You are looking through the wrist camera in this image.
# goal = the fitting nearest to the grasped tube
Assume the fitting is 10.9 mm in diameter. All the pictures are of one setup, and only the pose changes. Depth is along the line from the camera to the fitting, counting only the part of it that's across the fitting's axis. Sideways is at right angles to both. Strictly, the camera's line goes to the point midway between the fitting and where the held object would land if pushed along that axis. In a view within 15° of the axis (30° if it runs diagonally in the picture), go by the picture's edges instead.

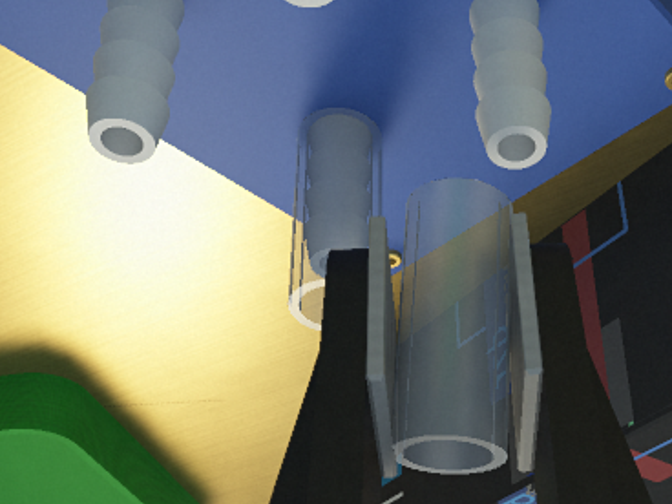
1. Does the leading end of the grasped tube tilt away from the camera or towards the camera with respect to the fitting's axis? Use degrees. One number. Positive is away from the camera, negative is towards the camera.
-7
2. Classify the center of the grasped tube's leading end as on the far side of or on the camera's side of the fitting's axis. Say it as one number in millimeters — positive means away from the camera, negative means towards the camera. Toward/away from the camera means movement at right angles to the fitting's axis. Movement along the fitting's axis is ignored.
1
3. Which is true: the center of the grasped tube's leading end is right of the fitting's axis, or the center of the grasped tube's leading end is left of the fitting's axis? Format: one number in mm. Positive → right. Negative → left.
-8
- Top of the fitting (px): (516, 147)
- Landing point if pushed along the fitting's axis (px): (457, 158)

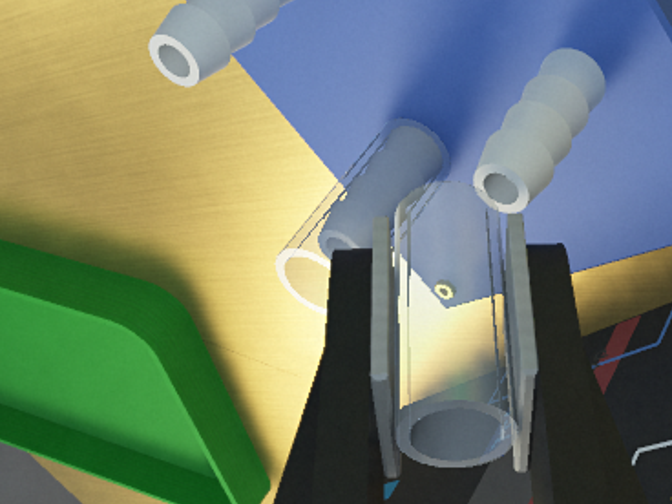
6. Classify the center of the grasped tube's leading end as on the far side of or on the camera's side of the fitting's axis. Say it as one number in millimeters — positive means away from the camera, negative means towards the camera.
3
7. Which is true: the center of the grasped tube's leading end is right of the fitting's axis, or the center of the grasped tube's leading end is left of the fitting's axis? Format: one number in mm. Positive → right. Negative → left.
-4
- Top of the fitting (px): (500, 189)
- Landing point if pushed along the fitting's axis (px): (469, 187)

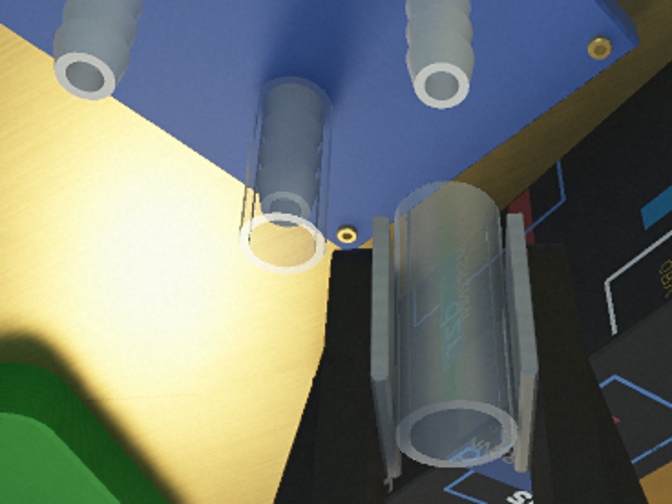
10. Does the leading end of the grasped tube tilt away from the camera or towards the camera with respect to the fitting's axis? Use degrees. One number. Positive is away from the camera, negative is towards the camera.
0
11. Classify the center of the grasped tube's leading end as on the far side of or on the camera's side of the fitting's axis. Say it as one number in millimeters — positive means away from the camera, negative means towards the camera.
0
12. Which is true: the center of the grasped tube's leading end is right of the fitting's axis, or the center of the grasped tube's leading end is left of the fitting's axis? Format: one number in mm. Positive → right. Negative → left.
0
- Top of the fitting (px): (441, 86)
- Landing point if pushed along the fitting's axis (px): (441, 86)

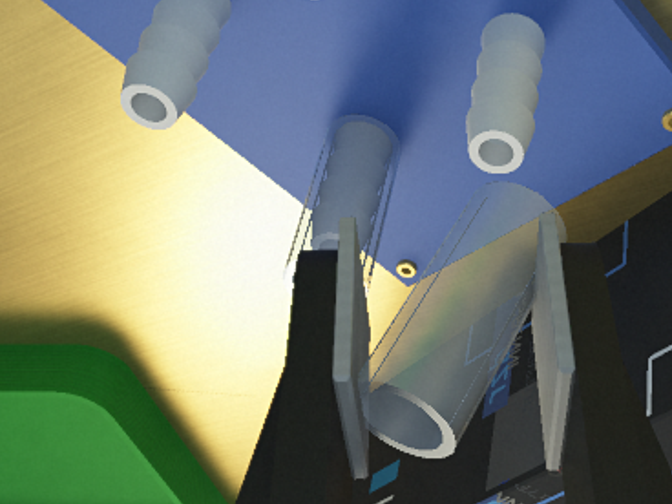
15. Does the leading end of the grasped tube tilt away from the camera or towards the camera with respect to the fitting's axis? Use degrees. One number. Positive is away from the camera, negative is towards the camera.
-3
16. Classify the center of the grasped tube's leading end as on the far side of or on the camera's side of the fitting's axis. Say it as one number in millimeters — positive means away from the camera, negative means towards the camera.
-5
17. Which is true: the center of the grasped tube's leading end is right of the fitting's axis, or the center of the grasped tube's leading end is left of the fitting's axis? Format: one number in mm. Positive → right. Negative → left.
5
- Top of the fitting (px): (496, 152)
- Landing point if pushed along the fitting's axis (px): (530, 132)

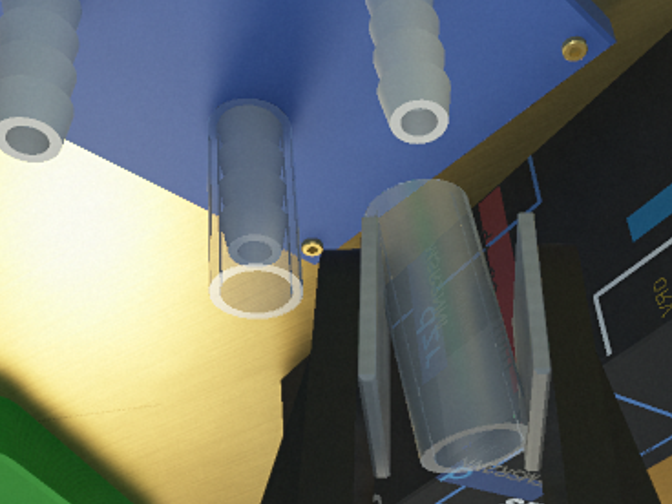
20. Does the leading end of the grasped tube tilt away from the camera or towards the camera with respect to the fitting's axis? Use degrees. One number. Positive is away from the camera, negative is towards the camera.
-6
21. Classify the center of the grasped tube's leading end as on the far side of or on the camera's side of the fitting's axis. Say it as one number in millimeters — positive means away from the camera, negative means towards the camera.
0
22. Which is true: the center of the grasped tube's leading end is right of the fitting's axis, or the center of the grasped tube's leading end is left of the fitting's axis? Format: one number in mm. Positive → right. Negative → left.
-2
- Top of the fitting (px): (419, 122)
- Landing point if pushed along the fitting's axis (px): (403, 125)

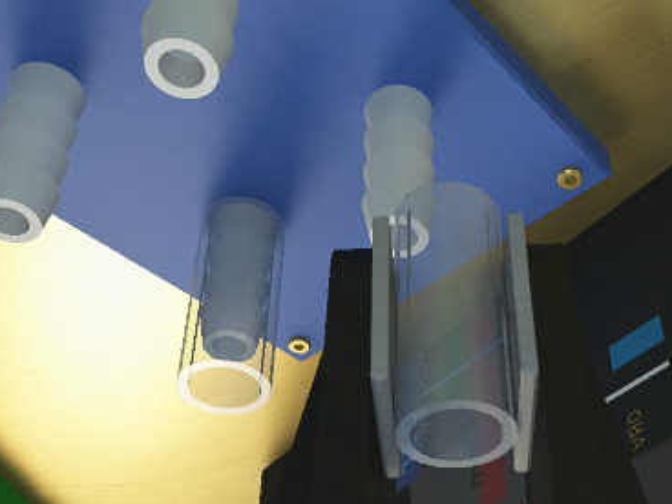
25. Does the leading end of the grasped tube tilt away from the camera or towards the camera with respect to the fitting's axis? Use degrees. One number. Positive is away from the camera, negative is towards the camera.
0
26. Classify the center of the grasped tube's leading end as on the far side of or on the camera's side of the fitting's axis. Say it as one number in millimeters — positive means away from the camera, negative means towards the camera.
-6
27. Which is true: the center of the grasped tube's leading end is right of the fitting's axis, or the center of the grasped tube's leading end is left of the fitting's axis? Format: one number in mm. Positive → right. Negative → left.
7
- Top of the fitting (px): (399, 237)
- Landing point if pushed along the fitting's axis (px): (446, 205)

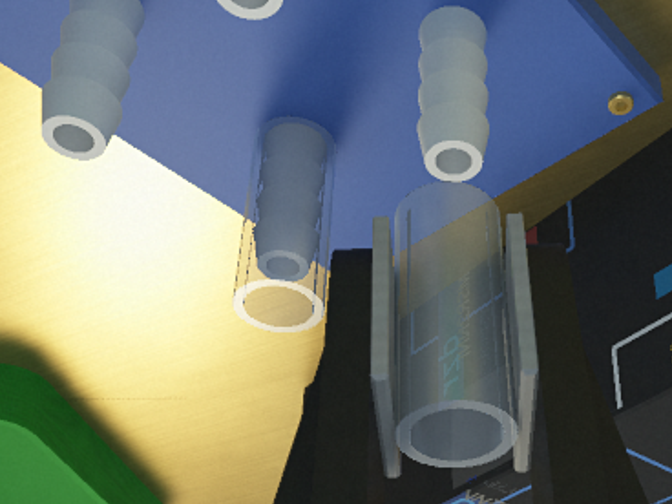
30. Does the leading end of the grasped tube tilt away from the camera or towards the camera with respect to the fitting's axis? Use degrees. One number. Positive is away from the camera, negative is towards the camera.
4
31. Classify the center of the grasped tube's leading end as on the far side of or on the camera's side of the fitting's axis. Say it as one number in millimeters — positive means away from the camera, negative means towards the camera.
-2
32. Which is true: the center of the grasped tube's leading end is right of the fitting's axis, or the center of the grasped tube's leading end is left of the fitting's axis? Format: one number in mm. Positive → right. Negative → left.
-1
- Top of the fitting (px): (453, 161)
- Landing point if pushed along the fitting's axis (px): (447, 153)
